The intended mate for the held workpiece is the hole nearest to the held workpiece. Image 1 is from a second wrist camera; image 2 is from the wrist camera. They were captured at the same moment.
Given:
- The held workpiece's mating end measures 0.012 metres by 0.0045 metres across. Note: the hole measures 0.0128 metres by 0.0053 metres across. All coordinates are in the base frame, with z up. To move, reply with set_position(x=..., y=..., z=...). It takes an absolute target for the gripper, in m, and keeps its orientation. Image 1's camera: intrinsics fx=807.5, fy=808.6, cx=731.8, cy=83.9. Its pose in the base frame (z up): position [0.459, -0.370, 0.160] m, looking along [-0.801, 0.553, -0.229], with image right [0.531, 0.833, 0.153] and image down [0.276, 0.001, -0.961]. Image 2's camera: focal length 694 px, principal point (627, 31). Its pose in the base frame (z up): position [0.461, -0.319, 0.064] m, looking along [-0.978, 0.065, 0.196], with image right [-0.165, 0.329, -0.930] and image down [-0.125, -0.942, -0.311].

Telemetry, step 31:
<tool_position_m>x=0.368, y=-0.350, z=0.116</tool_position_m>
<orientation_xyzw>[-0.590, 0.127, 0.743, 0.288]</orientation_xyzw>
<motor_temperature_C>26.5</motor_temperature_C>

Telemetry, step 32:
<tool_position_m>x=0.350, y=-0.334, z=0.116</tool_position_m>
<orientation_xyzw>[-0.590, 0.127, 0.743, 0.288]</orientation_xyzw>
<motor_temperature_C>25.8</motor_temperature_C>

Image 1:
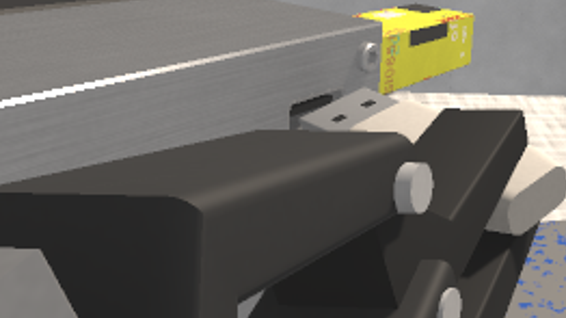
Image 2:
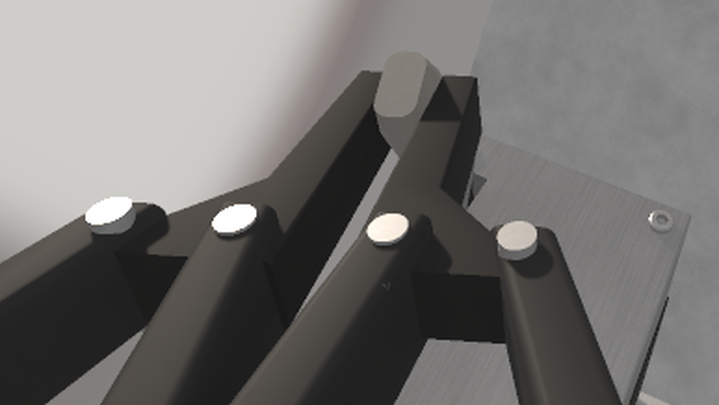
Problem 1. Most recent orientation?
[-0.590, 0.127, 0.743, 0.288]

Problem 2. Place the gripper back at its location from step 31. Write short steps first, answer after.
Now at x=0.350, y=-0.334, z=0.116
Move by x=0.018, y=-0.016, z=0.000
x: 0.350 + 0.018 = 0.368
y: -0.334 - 0.016 = -0.350
z: 0.116 + 0.000 = 0.116
So: set_position(x=0.368, y=-0.350, z=0.116)

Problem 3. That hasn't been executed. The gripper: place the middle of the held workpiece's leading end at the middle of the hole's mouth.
set_position(x=0.348, y=-0.336, z=0.116)
